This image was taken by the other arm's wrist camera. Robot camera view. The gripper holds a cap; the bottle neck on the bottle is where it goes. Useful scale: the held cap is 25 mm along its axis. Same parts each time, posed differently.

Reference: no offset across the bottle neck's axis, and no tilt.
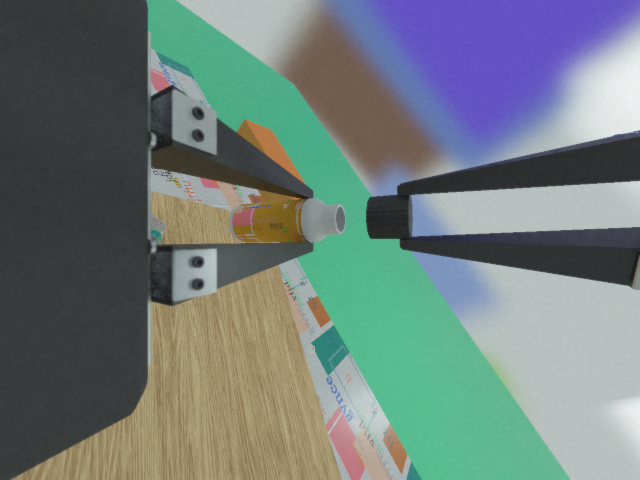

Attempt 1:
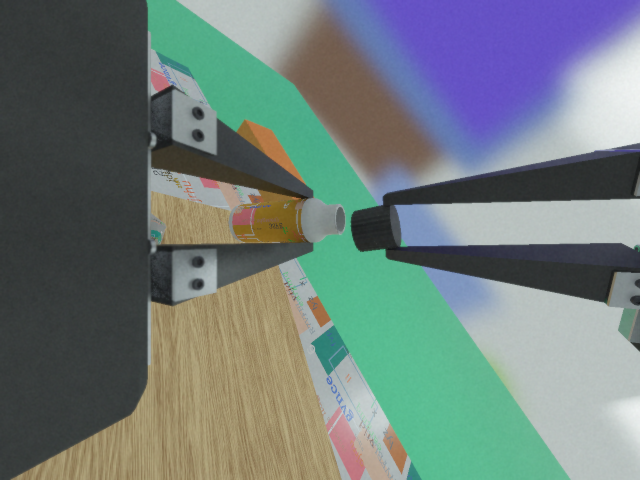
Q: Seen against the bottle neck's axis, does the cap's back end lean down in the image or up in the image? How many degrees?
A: up, 8°
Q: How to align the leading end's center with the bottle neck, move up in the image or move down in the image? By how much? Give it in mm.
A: up, 9 mm
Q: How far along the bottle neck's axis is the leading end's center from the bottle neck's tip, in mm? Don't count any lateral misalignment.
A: 14 mm

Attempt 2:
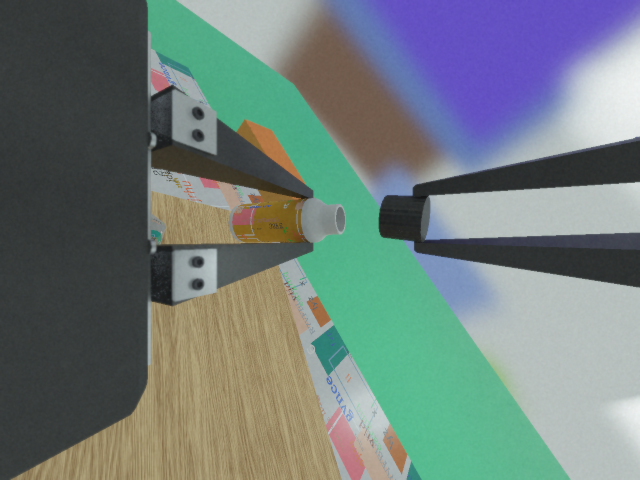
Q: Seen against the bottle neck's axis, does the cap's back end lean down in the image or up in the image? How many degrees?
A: down, 7°
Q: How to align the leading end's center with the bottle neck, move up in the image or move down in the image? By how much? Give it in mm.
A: down, 1 mm
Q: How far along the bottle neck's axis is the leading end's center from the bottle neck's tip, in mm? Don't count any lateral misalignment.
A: 31 mm

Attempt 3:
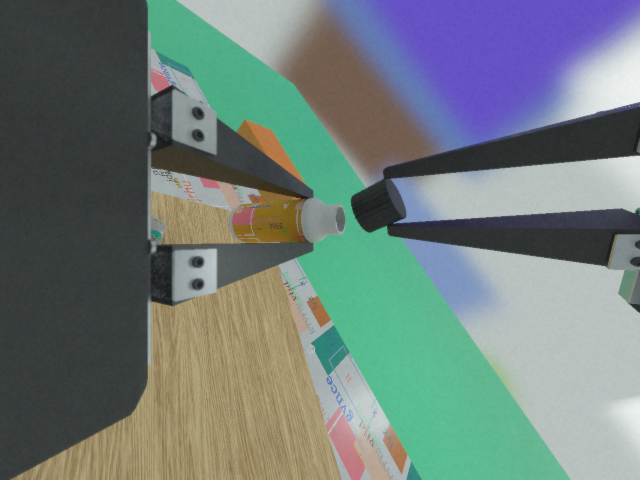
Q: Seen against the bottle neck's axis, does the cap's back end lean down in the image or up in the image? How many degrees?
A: up, 21°
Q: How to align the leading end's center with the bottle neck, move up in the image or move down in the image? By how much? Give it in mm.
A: down, 3 mm
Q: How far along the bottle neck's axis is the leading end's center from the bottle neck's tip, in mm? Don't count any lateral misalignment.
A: 16 mm

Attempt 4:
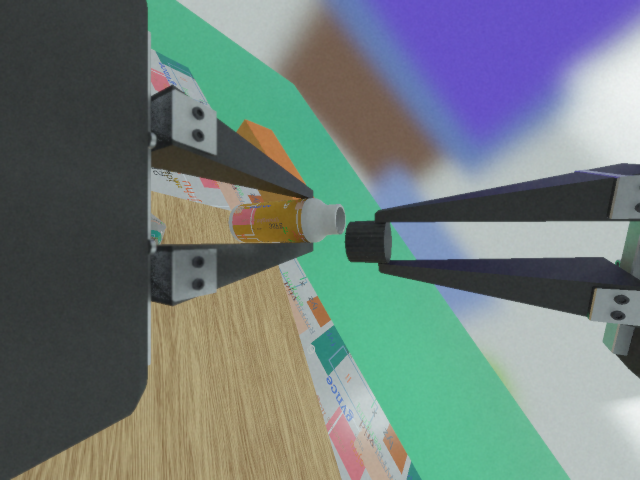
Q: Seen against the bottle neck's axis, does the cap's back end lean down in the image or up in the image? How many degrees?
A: 0°
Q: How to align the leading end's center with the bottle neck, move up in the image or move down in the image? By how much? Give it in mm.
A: up, 16 mm
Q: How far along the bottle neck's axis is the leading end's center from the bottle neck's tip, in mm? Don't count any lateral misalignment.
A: 8 mm

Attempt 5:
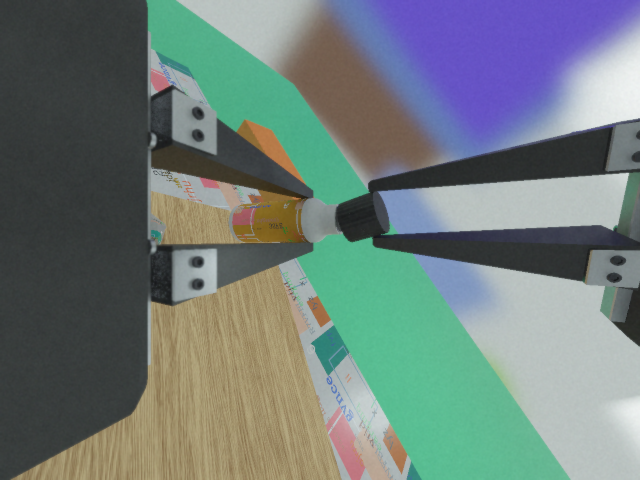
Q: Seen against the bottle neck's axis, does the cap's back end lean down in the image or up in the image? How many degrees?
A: up, 15°
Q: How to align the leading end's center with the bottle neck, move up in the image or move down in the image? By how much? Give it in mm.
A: up, 2 mm
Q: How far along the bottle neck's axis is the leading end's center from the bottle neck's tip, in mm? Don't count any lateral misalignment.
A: 6 mm

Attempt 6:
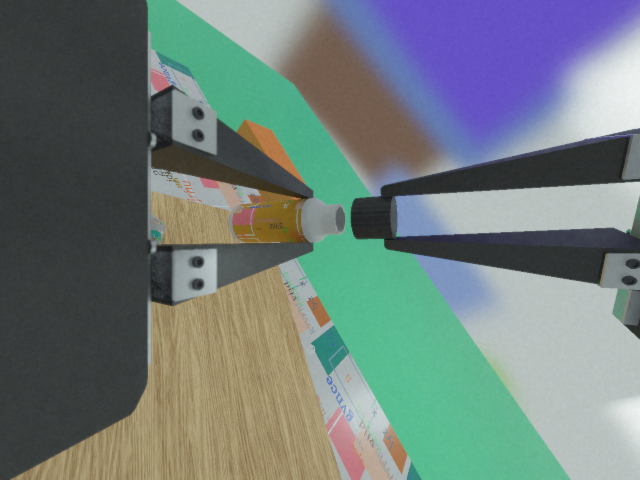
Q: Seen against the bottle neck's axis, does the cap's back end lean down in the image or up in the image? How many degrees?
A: 0°
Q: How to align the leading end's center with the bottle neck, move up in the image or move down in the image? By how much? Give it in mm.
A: 0 mm
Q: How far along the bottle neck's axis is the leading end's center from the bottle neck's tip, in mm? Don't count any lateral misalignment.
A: 12 mm

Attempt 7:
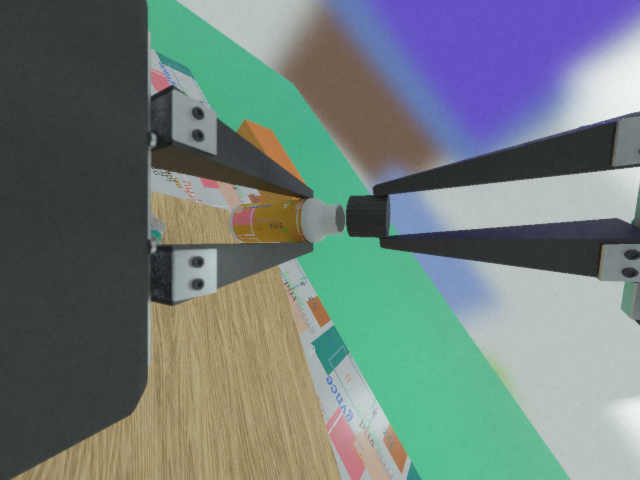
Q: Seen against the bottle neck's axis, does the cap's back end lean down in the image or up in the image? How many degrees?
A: down, 3°
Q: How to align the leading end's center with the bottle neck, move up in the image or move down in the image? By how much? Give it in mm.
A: down, 2 mm
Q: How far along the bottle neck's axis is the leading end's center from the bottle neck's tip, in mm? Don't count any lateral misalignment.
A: 8 mm
